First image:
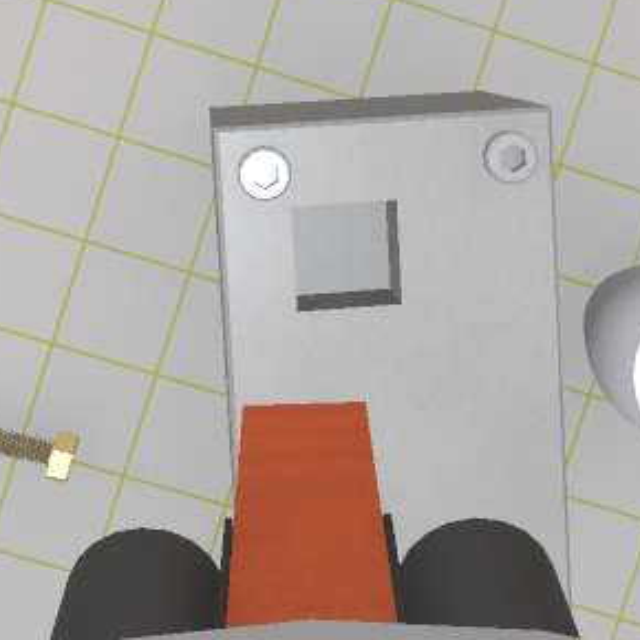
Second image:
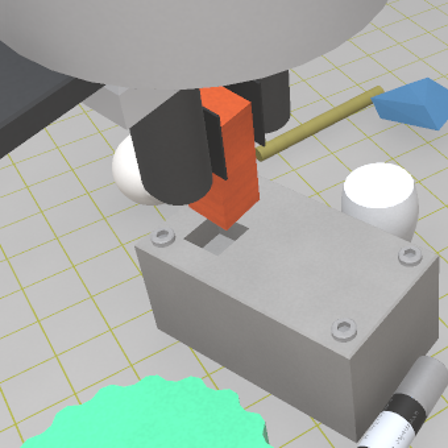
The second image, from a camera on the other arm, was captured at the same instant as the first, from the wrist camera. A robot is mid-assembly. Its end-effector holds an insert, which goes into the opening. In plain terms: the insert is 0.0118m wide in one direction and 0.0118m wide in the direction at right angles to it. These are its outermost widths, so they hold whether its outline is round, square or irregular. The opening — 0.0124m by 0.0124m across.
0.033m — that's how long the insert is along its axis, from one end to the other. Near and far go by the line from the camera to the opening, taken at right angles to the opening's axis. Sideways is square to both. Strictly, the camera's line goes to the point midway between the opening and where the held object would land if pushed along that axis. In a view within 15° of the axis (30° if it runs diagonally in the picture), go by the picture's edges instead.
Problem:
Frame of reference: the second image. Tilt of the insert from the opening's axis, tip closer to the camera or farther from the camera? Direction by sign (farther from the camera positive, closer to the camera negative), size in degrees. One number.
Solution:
10

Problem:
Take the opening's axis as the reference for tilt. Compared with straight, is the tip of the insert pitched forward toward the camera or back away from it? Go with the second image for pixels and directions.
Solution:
The tip is pitched back away from the camera.

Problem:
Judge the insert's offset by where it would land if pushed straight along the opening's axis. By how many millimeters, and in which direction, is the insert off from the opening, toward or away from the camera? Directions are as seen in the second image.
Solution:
16.3 mm toward the camera

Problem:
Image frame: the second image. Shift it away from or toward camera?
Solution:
Away

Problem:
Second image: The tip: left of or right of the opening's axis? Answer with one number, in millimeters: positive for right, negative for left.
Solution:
3.4

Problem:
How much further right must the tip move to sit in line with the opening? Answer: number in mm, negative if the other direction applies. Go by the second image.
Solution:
-3.4

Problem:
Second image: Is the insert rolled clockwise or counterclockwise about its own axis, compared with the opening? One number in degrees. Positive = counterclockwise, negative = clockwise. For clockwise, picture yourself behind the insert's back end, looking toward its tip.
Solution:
-1

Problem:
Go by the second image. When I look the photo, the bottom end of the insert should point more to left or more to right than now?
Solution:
right

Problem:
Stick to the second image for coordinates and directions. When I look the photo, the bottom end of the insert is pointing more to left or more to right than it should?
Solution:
left
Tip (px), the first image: (306, 459)
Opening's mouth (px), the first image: (346, 255)
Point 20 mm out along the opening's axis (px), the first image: (373, 295)
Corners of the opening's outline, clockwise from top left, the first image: (291, 206), (396, 199), (401, 304), (297, 311)
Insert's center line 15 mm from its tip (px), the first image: (309, 551)
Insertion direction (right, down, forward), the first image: [-0.07, -0.06, 1.00]
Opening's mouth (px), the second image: (216, 233)
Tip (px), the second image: (224, 203)
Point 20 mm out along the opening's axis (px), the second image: (205, 176)
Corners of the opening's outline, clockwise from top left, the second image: (183, 238), (215, 212), (249, 228), (217, 256)
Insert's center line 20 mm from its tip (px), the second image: (216, 146)
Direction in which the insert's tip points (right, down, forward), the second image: [-0.07, 0.69, 0.72]
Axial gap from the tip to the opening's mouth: 23.8 mm
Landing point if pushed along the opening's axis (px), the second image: (237, 273)
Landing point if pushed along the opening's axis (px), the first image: (286, 384)

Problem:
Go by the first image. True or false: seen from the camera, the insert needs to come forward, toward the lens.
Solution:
True

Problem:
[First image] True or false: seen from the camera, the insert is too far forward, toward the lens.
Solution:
False

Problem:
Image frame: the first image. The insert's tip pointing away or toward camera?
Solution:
toward
